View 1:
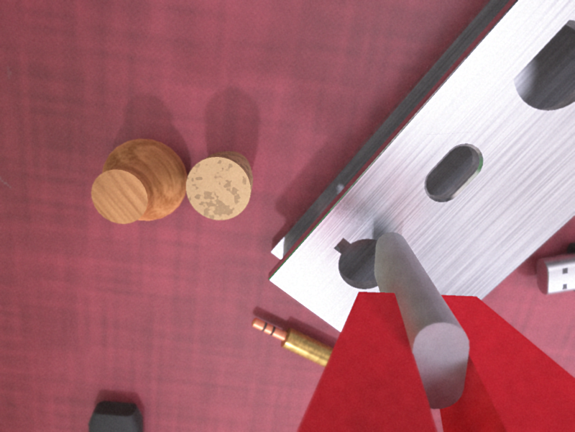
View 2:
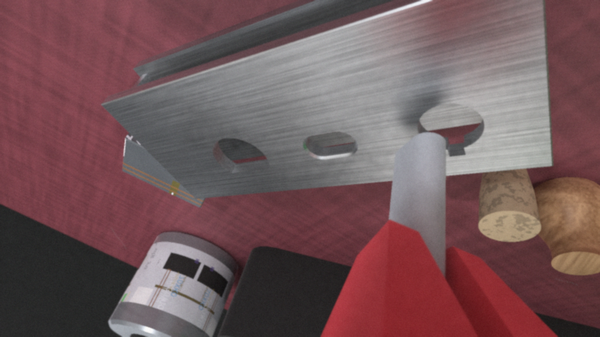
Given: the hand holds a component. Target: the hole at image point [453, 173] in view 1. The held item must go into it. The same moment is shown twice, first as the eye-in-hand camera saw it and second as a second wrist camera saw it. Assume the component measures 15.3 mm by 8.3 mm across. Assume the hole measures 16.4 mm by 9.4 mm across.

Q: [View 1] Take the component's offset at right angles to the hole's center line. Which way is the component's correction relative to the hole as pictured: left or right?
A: Right
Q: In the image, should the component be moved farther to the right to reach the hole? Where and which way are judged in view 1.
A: Yes
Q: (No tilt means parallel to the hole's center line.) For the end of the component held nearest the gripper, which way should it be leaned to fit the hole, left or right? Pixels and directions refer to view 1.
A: right
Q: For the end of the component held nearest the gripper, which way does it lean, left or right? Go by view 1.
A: left
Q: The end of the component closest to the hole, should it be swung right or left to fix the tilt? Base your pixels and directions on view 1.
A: It should be swung left.
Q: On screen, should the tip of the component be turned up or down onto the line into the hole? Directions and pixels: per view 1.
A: up
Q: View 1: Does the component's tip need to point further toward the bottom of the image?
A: No
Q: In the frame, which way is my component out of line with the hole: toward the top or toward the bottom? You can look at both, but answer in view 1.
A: bottom
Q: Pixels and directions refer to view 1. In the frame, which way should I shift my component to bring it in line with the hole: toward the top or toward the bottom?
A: top
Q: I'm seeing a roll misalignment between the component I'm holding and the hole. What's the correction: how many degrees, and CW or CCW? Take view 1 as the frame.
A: 39° CW
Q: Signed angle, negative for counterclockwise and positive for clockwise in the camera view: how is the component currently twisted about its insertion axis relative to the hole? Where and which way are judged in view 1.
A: -39°
